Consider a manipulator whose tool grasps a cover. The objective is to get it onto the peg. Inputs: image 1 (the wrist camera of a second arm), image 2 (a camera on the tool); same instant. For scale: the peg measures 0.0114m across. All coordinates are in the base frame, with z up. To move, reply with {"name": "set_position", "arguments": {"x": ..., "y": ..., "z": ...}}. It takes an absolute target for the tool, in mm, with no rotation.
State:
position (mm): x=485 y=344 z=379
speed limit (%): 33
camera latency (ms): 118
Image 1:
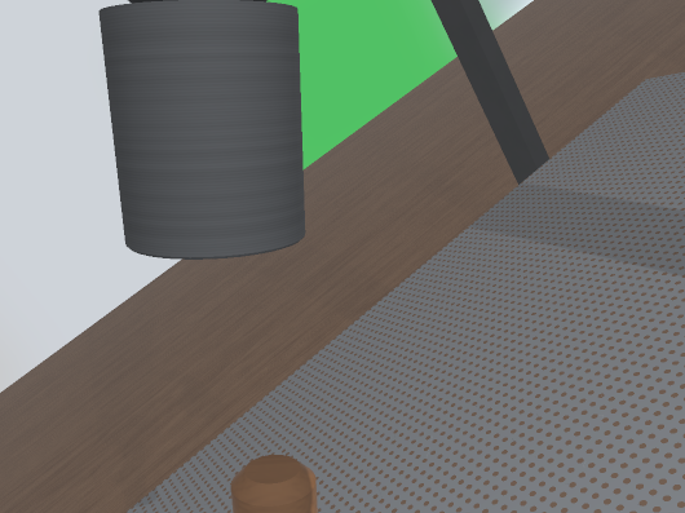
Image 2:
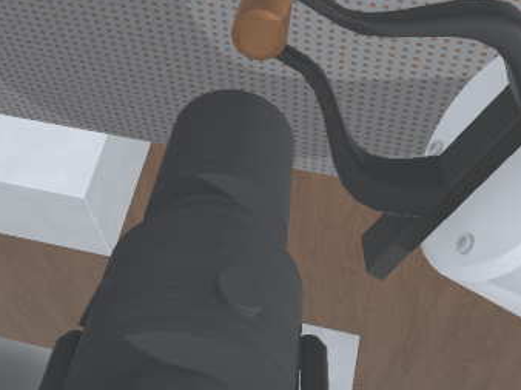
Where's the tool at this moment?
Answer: x=485 y=344 z=379
